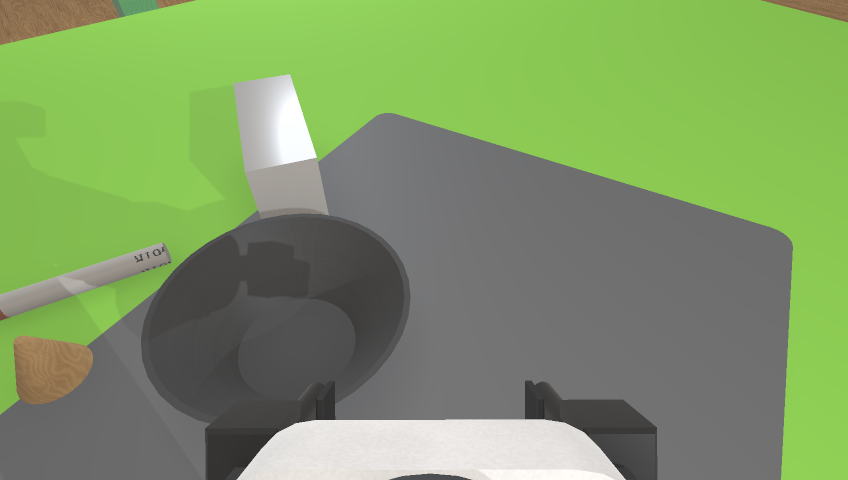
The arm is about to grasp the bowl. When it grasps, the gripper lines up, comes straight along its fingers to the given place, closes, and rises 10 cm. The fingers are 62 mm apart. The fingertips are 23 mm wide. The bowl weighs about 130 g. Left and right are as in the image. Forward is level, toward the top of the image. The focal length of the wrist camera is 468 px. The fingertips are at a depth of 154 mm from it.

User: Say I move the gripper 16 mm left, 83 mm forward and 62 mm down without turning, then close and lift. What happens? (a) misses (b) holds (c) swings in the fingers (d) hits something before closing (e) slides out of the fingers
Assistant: c

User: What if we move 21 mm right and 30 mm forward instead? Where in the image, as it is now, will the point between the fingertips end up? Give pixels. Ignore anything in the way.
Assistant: (484, 335)

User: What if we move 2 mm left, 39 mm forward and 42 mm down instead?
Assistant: (424, 371)
